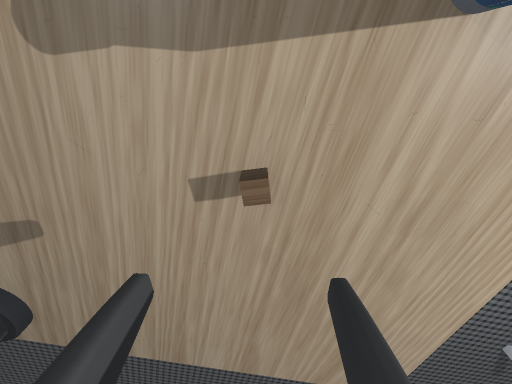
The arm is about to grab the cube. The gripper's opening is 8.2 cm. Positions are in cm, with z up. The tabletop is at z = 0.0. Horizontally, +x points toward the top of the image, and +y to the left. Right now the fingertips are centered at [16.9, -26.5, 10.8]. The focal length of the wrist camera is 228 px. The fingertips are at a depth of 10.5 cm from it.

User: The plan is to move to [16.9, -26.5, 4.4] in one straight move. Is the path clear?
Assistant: Yes.

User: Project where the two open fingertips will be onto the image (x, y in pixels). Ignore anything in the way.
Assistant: [190, 209] and [305, 211]

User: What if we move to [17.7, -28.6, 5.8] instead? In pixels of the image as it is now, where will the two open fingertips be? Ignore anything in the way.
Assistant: [215, 210] and [345, 212]

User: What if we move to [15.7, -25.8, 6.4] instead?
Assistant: [174, 240] and [298, 242]

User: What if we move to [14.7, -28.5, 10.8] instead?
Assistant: [199, 314] and [362, 319]
